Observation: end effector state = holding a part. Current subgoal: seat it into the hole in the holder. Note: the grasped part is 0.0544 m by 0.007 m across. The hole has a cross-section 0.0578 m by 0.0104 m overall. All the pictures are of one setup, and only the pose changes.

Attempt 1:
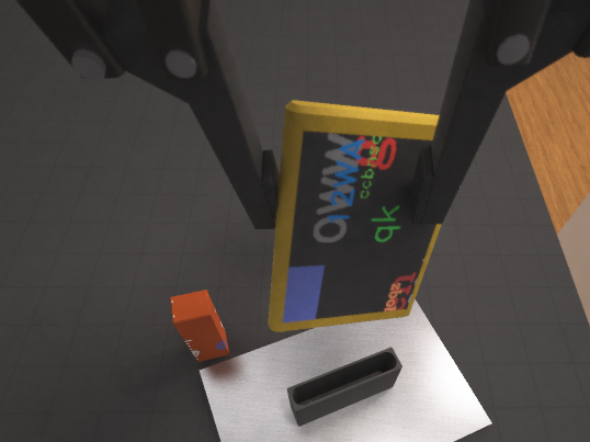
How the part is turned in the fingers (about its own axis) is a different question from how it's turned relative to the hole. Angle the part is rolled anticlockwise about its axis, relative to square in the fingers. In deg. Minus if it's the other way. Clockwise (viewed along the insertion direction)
22.2
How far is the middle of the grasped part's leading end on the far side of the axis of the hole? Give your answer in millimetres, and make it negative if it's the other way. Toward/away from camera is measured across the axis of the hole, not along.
-5.3
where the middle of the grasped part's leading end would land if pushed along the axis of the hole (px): [335, 386]
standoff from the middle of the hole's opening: 68.6 mm

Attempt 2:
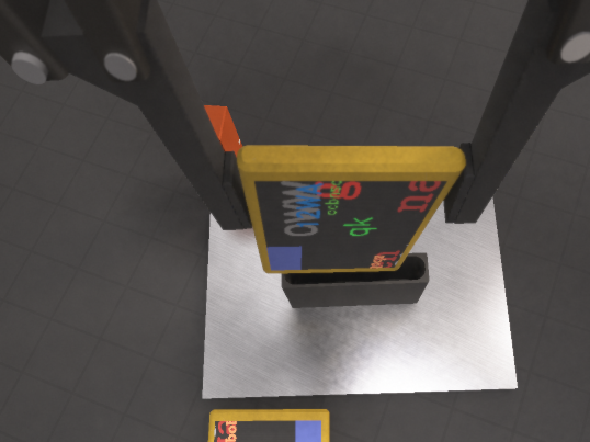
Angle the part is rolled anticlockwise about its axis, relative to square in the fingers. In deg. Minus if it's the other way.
2.7
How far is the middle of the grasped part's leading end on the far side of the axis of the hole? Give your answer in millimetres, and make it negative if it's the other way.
0.4
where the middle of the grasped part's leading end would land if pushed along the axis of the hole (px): [332, 270]
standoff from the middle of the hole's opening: 5.8 mm

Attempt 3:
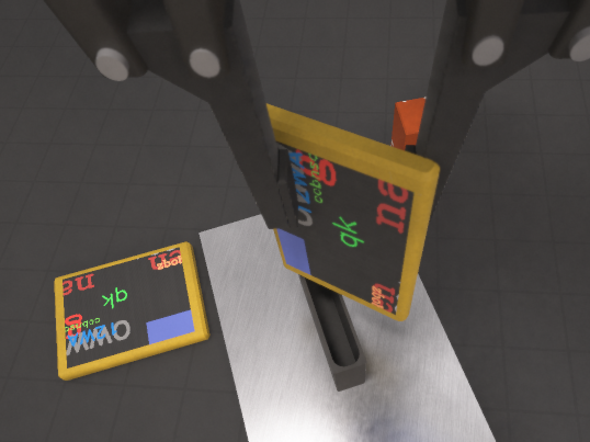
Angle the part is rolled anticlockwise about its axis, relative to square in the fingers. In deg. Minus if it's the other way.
-30.8
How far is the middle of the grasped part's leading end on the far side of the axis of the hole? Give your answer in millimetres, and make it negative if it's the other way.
2.3
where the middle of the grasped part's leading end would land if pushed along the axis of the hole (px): [344, 290]
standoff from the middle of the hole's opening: 1.7 mm

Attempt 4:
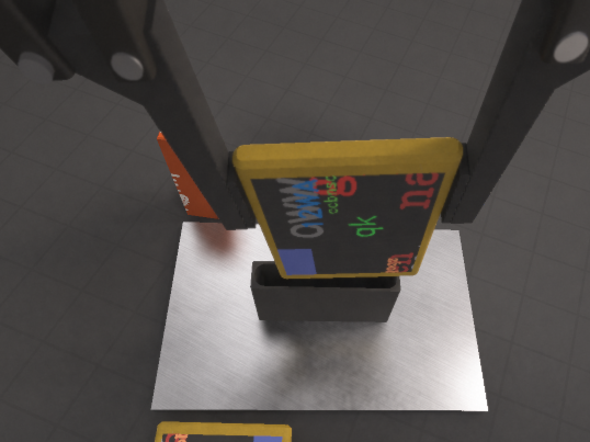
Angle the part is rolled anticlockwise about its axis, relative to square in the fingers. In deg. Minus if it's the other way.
0.0
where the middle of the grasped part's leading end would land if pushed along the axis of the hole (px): [347, 277]
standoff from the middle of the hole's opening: 5.0 mm

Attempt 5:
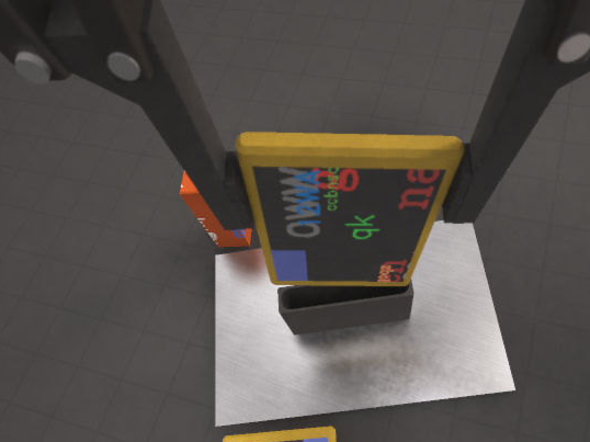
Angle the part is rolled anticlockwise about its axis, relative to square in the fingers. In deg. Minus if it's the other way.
-0.1
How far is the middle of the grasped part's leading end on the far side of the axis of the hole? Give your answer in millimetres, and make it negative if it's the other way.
-4.9
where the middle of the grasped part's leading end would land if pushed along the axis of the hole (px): [345, 301]
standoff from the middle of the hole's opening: 21.5 mm

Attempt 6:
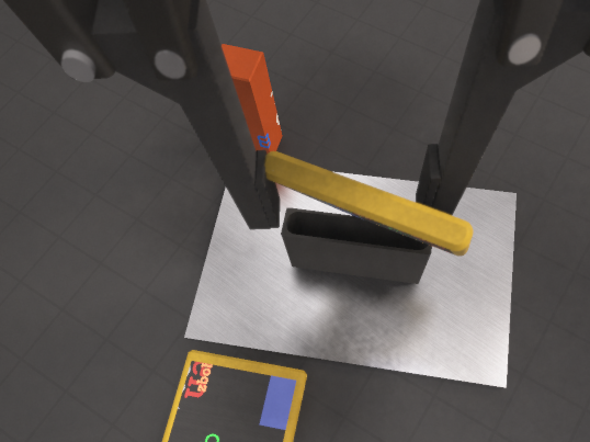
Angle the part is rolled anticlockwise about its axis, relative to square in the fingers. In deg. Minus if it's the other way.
-23.1
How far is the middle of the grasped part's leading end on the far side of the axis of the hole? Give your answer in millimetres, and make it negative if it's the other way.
3.1
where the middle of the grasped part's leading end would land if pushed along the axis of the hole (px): [400, 228]
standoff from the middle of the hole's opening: 2.6 mm

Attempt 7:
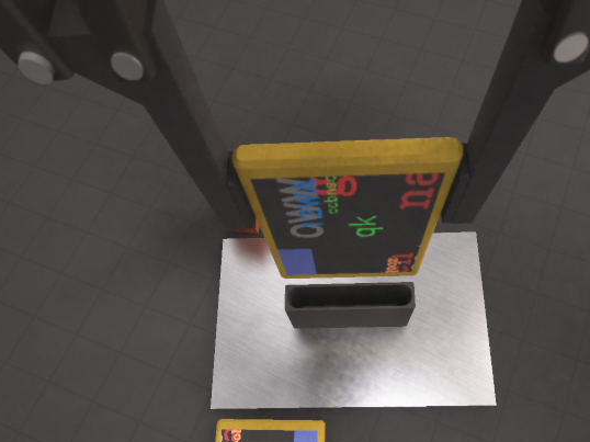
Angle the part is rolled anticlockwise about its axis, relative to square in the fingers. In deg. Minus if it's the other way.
0.0
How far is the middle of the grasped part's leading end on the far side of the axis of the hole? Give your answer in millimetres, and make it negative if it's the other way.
0.0
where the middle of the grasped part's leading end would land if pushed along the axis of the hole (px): [349, 296]
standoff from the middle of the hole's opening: 29.0 mm

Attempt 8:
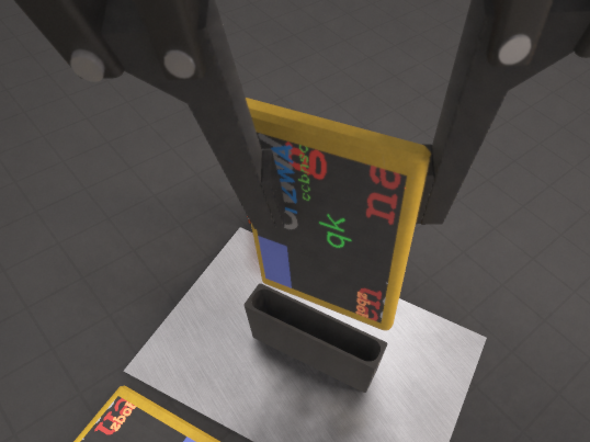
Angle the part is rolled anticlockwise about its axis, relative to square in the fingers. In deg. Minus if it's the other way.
-25.9
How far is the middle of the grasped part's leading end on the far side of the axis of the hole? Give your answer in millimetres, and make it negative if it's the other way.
2.3
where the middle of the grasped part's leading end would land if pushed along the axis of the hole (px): [324, 319]
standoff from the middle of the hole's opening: 14.0 mm
